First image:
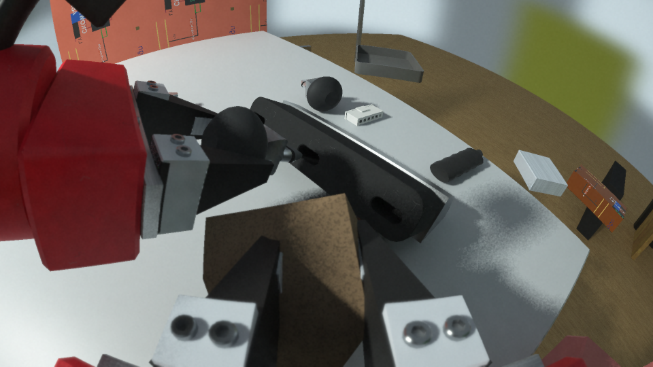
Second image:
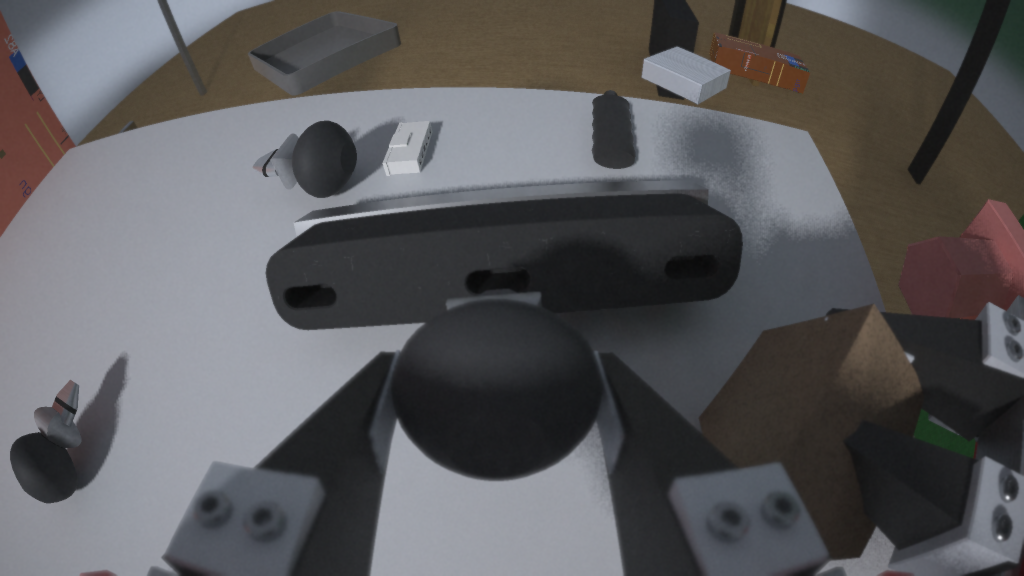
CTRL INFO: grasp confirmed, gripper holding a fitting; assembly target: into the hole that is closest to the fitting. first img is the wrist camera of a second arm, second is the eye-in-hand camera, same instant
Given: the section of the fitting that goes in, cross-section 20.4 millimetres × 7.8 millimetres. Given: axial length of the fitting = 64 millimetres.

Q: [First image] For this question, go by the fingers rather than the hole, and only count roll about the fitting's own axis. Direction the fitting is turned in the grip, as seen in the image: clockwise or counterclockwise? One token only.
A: counterclockwise
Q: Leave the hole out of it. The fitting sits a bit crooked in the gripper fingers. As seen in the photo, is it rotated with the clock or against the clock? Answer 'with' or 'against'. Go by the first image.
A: against
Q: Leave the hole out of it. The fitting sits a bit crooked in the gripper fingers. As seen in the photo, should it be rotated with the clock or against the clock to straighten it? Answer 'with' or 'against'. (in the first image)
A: with
